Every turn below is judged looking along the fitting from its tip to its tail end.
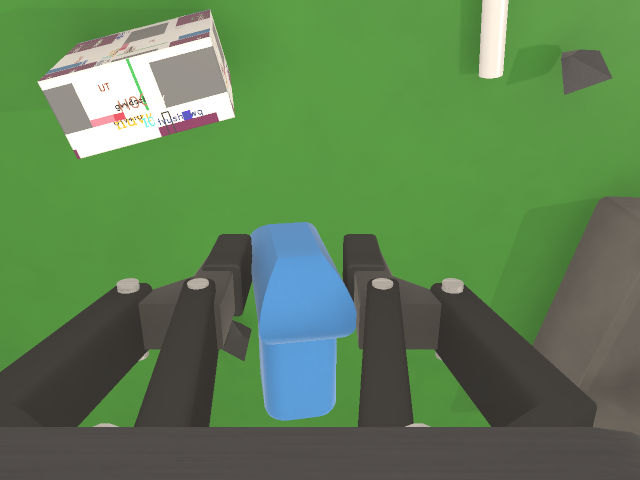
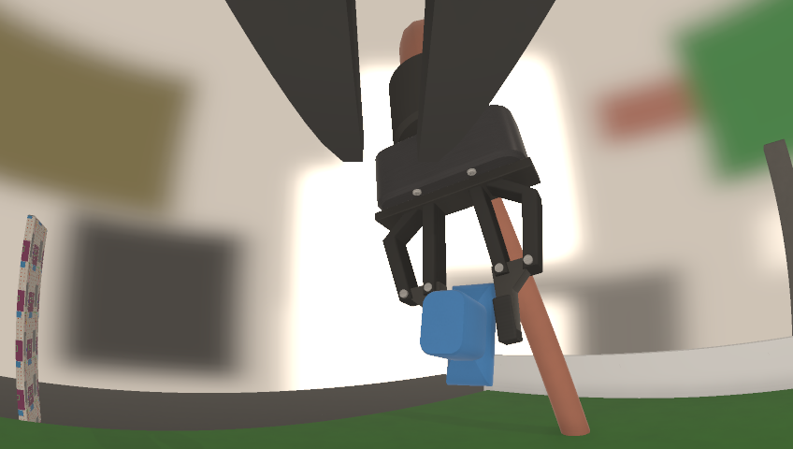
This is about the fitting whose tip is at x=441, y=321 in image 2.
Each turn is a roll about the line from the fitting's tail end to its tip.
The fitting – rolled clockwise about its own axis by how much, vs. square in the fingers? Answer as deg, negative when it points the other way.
10

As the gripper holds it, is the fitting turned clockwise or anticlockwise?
Clockwise
